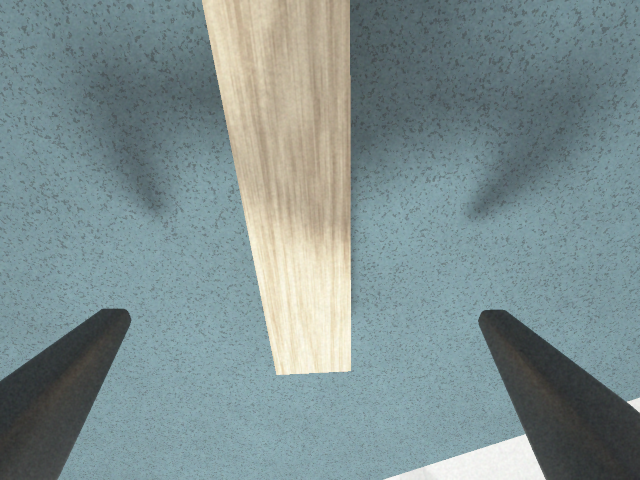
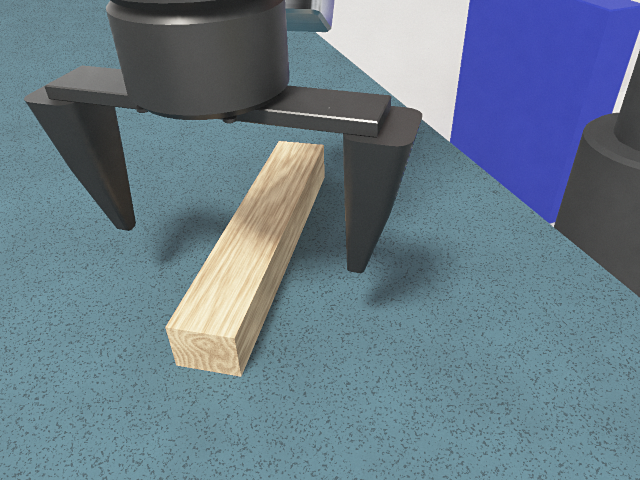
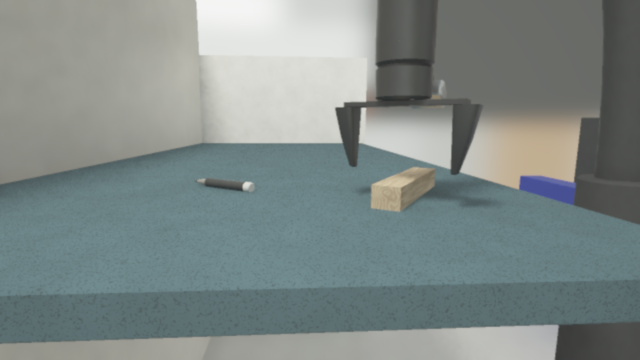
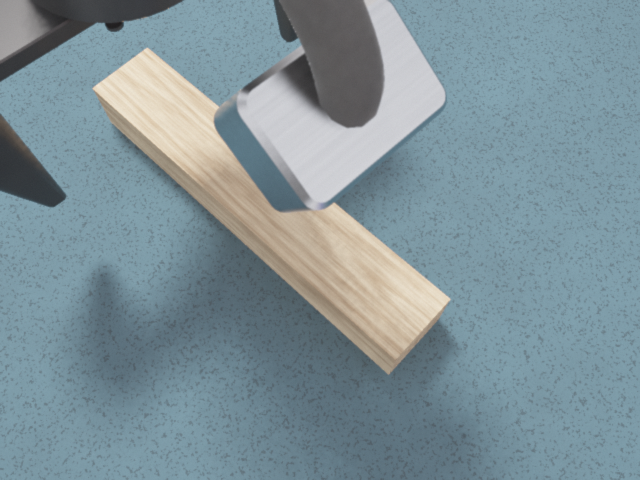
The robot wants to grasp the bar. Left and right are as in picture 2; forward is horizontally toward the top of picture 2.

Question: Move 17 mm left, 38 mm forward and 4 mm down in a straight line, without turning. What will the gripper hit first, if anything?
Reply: Nothing
